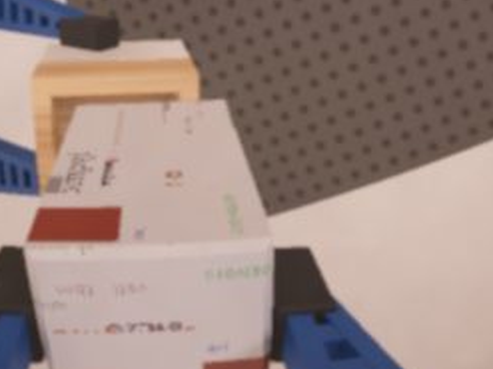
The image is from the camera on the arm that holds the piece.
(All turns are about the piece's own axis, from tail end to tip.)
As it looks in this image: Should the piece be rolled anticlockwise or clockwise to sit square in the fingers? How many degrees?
clockwise, 3°
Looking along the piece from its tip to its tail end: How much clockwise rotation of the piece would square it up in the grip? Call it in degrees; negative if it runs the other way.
-3
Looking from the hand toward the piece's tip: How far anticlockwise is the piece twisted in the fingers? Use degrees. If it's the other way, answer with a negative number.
3
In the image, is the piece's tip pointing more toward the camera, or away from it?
away
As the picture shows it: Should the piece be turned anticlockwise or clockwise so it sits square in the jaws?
clockwise
